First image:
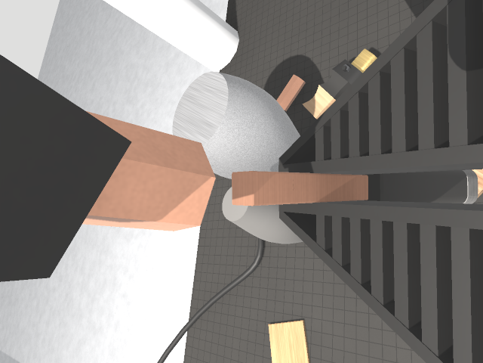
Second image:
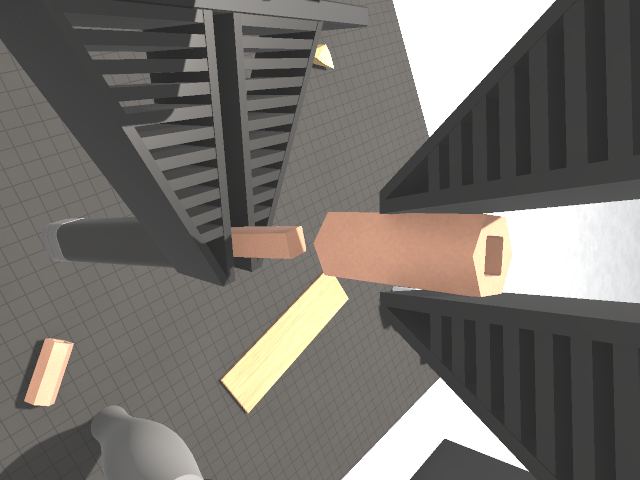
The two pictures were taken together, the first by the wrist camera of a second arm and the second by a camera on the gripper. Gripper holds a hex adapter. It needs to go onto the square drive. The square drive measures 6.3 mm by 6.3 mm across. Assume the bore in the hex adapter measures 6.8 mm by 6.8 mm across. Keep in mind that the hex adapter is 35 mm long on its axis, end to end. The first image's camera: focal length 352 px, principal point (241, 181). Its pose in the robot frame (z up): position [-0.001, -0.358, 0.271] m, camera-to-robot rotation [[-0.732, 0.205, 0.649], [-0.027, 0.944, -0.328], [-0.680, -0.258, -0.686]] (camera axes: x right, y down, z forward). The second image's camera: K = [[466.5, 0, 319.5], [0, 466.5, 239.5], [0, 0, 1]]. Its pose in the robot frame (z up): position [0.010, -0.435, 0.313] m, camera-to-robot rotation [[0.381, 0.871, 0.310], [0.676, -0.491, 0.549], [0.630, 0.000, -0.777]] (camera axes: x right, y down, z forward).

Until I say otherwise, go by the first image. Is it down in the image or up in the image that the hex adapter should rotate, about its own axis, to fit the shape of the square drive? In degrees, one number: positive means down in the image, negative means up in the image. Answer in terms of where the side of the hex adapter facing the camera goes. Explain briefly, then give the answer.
Across its leading end, its midline runs from (176, 228) to (201, 146)
Matched to the square drive, that would run from (183, 232) to (194, 145)
So it's rolled about 19° down in the image
=> -19
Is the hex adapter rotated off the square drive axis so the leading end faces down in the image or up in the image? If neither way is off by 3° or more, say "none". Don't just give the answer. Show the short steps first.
Leading end at (188, 188)
10 mm back along its center line: (131, 178)
If it were straight, that would be at (130, 188)
The difference has a component of 10.2 px up in the image
At about 6.76 px/mm, that's 10.2 / 6.76 = 1.5 mm
Its tail end leans asin(1.5 / 10) = 9° that way, so its leading end points down in the image
=> down
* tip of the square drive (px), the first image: (242, 188)
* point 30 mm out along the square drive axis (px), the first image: (70, 189)
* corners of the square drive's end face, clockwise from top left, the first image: (231, 172), (253, 170), (254, 206), (232, 204)
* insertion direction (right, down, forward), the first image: [0.76, 0.01, 0.65]
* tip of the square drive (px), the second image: (296, 242)
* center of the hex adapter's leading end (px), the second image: (337, 243)
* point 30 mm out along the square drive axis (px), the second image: (415, 243)
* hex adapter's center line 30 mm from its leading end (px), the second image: (465, 253)
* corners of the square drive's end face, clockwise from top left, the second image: (285, 233), (301, 225), (306, 250), (290, 259)
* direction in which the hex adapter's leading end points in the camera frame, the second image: [-0.72, -0.05, 0.69]
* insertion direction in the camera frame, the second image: [-0.81, -0.01, 0.58]
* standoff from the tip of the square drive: 11.6 mm
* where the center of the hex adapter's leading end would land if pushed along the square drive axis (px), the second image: (296, 243)
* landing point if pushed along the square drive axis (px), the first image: (241, 187)
